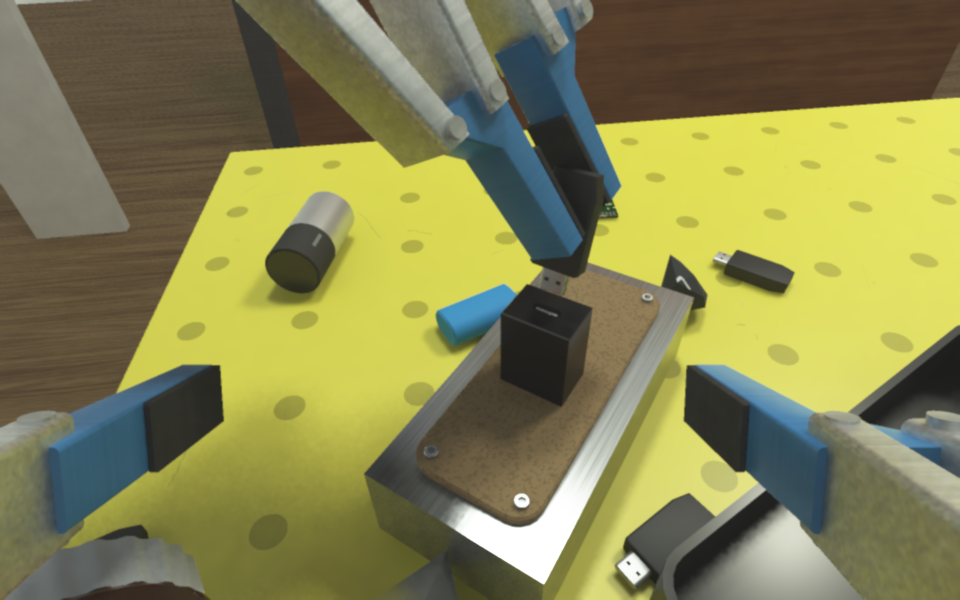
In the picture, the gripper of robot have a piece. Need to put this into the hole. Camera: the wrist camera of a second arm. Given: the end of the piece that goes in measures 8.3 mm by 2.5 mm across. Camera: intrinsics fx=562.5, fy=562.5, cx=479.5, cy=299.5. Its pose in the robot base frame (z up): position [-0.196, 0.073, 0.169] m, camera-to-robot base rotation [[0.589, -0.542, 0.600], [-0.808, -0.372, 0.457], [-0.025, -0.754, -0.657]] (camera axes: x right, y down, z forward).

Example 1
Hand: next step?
Tilt the piece's rear end 8° left and 18° toward the camera, pivoting on its tip. Move the piece 0.0010 m left and 0.0036 m toward the camera. Then slide it straight in.
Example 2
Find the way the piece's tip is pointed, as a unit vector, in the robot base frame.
[-0.33, -0.02, -0.94]
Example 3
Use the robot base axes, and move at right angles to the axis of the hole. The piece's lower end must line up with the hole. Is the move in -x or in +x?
-x
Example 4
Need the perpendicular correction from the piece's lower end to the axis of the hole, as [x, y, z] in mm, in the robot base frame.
[-3.7, -0.8, 0.0]
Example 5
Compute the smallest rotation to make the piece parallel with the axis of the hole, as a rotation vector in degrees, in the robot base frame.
[1, -19, 0]
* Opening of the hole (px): [546, 309]
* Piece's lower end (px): [551, 290]
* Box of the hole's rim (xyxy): [532, 302, 561, 316]
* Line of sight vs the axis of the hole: 48°
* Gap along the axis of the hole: 0.0041 m
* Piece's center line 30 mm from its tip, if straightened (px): [558, 197]
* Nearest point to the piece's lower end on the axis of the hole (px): [547, 298]
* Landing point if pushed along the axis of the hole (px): [550, 301]
